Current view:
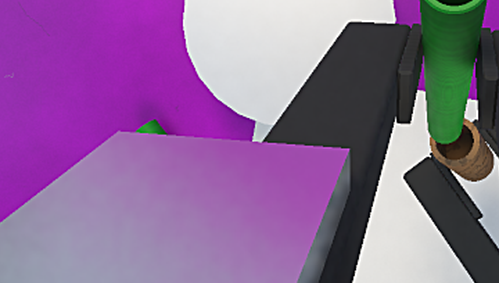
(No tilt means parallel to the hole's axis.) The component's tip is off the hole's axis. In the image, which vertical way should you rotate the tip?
Up
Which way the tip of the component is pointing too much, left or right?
It points too much to the left.
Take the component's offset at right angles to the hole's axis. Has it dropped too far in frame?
No
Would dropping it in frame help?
Yes
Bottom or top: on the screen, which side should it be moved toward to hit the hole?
bottom
